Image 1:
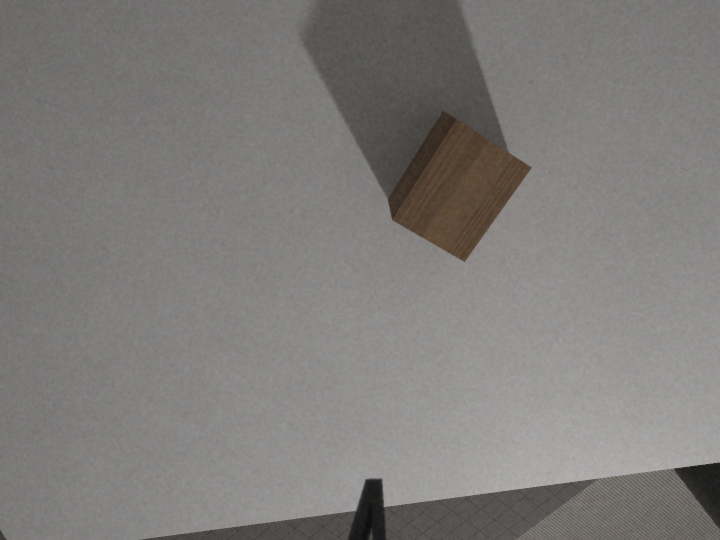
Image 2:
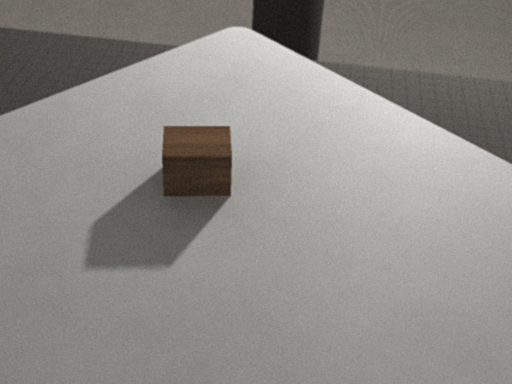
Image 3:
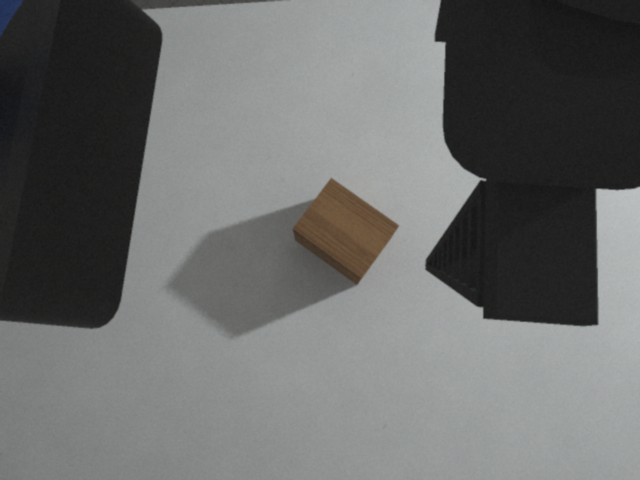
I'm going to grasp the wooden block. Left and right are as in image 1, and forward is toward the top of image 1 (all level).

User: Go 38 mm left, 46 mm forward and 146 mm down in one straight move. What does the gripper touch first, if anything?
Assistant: The wooden block
